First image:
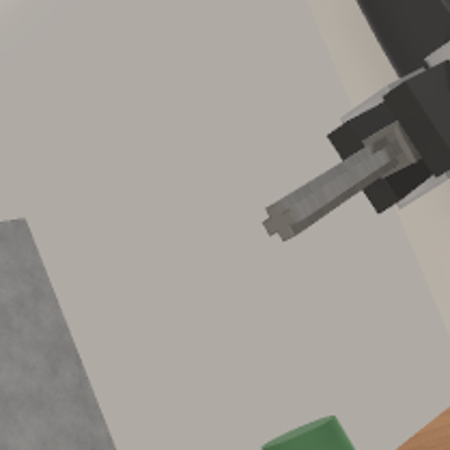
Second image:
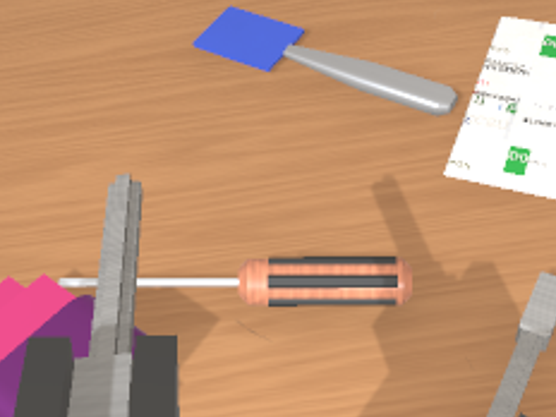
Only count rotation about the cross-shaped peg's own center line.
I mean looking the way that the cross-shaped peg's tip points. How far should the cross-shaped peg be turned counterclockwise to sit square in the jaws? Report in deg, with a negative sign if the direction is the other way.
-7

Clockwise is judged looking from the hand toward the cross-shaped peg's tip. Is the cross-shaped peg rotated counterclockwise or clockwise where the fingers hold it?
counterclockwise
